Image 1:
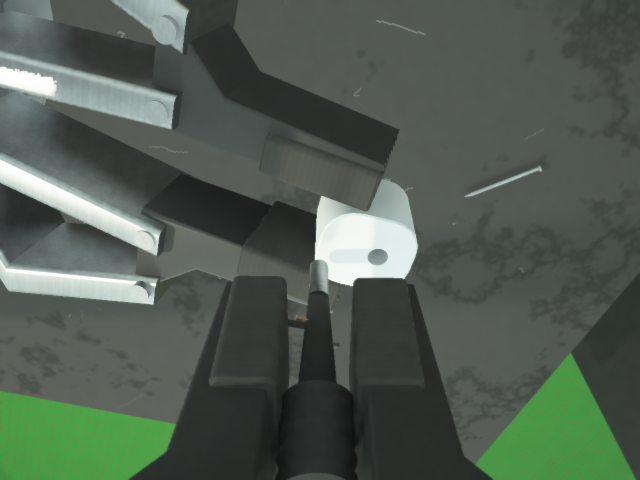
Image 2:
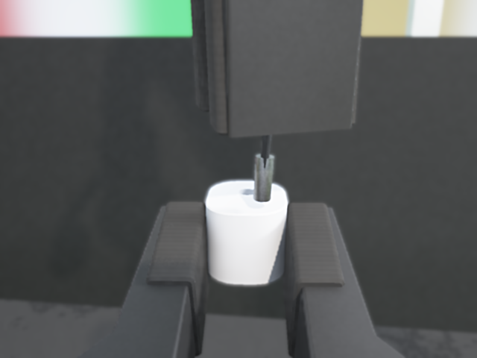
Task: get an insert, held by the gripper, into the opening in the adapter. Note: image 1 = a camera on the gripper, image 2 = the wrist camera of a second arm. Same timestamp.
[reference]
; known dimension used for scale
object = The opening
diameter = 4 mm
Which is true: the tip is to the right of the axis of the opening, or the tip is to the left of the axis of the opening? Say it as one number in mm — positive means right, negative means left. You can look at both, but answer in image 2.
3
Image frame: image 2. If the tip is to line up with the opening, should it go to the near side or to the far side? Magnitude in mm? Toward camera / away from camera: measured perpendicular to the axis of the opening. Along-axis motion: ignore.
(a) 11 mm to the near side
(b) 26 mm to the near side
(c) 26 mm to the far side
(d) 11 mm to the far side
d
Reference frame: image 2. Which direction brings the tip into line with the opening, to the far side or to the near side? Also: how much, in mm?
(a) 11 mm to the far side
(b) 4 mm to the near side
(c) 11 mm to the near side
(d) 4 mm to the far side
a
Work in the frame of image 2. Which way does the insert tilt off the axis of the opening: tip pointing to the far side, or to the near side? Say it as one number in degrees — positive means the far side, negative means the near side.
-1
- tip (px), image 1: (319, 266)
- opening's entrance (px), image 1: (377, 257)
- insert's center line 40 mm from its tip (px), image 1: (317, 455)
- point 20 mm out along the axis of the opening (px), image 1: (385, 328)
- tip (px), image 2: (262, 199)
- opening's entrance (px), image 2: (247, 191)
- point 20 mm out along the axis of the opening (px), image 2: (247, 101)
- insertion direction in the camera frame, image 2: [0.00, 0.94, 0.34]
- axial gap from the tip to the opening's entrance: 3 mm
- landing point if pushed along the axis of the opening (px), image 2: (261, 212)
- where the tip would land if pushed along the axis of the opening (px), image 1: (319, 257)
